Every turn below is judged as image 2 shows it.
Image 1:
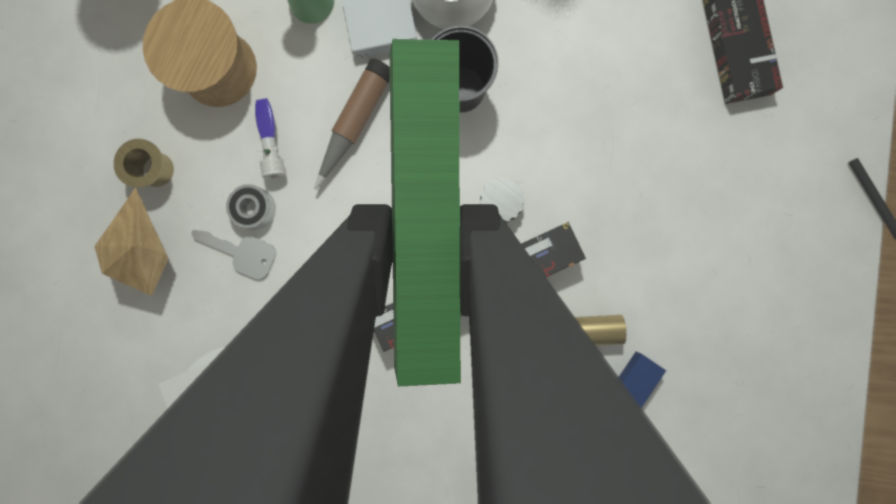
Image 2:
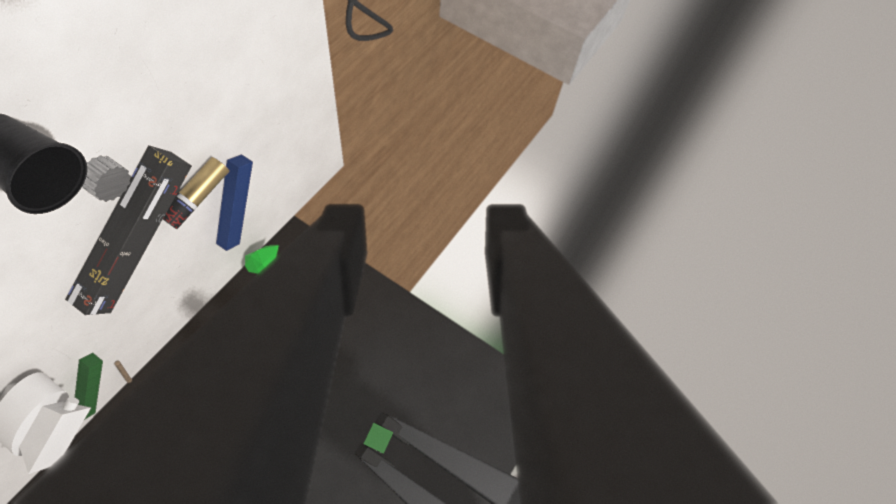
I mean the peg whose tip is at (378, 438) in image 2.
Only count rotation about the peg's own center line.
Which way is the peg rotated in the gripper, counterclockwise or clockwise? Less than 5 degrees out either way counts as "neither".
counterclockwise
